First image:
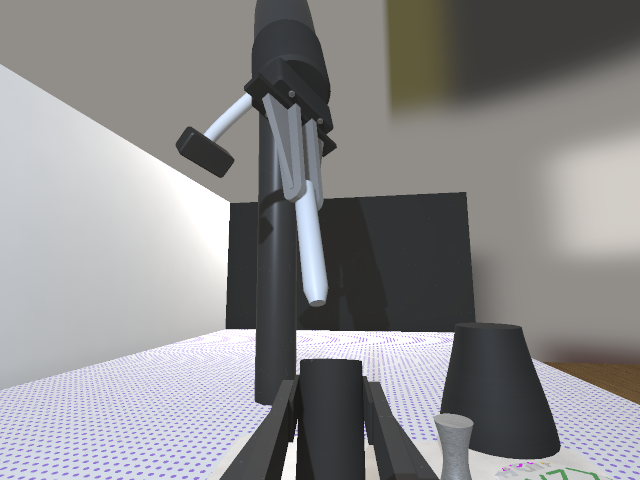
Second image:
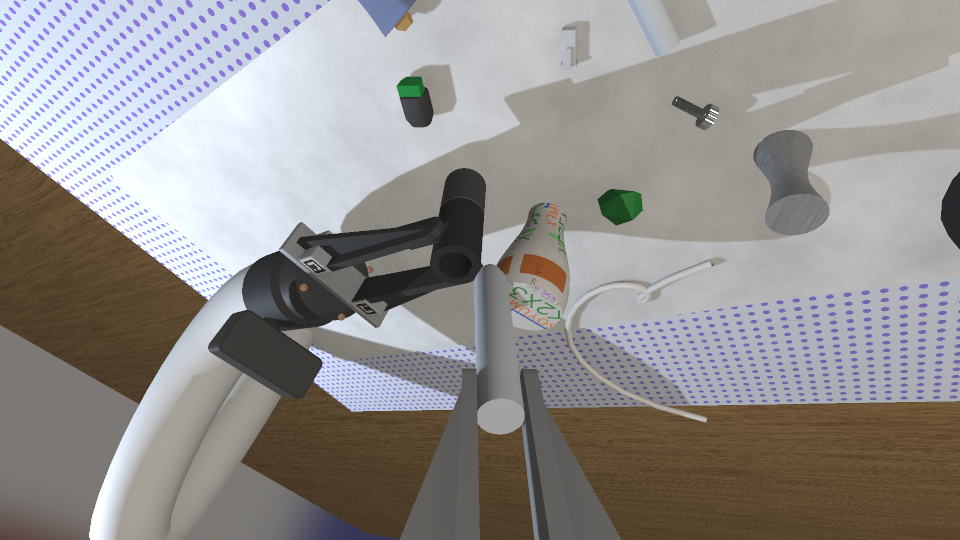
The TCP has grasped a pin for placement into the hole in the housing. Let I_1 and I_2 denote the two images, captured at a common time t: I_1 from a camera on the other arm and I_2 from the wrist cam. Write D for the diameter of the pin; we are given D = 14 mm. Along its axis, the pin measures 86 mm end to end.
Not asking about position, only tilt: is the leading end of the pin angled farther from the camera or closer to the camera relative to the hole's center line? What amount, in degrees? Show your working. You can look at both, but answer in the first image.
Leading end at (317, 303)
50 mm back along its center line: (308, 229)
If it were straight, that would be at (319, 220)
The difference has a component of 6.4 px farther from the camera
At about 0.71 px/mm, that's 6.4 / 0.71 = 9.0 mm
Its tail end leans asin(9.0 / 50) = 10° that way, so its leading end points closer to the camera
Answer: 10 deg closer

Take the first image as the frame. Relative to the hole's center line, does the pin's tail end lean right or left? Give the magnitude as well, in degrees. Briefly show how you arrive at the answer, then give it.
Leading end at (317, 303)
50 mm back along its center line: (308, 229)
If it were straight, that would be at (319, 220)
The difference has a component of 11.0 px left
At about 1.63 px/mm, that's 11.0 / 1.63 = 6.7 mm
Its tail end leans asin(6.7 / 50) = 8° that way, so its leading end points right
Answer: 8 deg left

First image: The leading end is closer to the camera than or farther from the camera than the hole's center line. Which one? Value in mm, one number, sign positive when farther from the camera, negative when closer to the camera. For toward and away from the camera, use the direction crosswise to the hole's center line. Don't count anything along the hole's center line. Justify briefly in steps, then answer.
The first image: leading end at (317, 303), hole at (331, 360)
The second image: leading end at (490, 272), hole at (455, 265)
Let g be the gap along the axis, d the offset away from the first image's camera, and s the offset to the right in the first image
s ≈ -6.8 mm
In the first image it looks 29.2 mm out along the axis: 1.0 g - 0.05 d = 29.2
In the second image it looks 15.5 mm across the axis (right is positive): 0.71 d + 0.71 s = 15.5
Solving: g = 30.6 mm, d = 28.6 mm
Answer: +28.6

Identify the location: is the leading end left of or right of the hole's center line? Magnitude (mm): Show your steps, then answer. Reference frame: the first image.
Leading end at (317, 303), hole at (331, 360)
Gap along the axis ≈ 30.8 mm
Pushed straight in, it lands at (316, 363)
Its miss has a component of 14.5 px left
Scale that way ≈ 2.14 px/mm
Offset = 14.5 / 2.14 = 6.8 mm
Answer: 6.8 mm left
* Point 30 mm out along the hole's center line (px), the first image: (331, 291)
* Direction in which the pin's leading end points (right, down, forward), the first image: [0.12, 0.83, -0.55]
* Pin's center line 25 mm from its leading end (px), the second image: (492, 303)
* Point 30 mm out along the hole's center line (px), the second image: (450, 306)
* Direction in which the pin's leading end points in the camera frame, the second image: [-0.02, -0.48, 0.88]
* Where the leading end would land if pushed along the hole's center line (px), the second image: (491, 230)
